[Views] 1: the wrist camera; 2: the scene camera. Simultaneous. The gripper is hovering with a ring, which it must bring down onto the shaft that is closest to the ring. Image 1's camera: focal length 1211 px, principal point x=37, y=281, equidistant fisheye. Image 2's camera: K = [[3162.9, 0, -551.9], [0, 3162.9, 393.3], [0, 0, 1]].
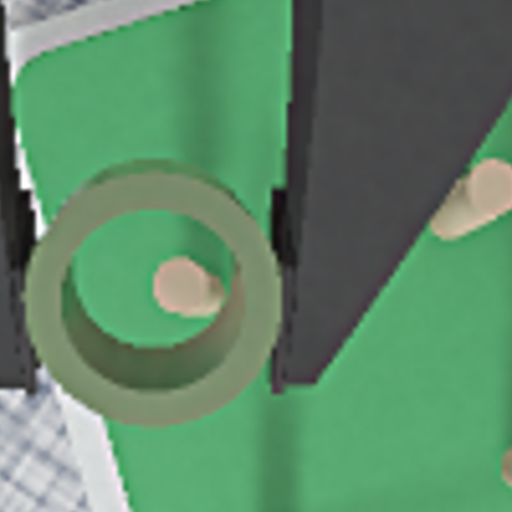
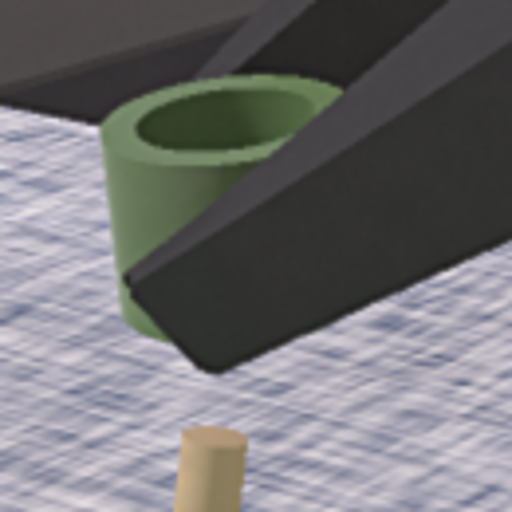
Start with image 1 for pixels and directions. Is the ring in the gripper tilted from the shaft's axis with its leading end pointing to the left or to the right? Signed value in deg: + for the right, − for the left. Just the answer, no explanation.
-6.2
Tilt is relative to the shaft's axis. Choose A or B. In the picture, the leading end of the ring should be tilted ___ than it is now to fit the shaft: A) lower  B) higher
A
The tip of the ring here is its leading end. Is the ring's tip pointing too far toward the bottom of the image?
No
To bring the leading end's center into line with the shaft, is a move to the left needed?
No
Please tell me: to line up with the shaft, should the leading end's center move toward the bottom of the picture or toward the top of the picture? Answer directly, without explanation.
Down
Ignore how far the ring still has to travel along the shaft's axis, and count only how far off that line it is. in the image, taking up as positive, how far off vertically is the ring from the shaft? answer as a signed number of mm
+1.2 mm
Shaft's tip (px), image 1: x=180, y=285
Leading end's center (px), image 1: x=153, y=269
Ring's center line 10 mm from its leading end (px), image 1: x=153, y=286
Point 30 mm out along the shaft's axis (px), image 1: x=150, y=274
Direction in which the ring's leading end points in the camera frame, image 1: [0.09, -0.17, 0.98]
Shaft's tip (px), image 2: x=215, y=436
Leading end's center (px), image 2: x=242, y=299
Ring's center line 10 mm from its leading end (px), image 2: x=233, y=199
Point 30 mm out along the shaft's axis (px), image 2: x=251, y=124
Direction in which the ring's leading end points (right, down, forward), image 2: [0.19, 0.90, 0.39]
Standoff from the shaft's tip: 13.0 mm
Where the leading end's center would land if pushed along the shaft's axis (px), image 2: x=227, y=431
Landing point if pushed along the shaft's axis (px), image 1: x=165, y=274
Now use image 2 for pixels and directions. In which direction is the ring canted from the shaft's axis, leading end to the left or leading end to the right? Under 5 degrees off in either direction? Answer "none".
Right
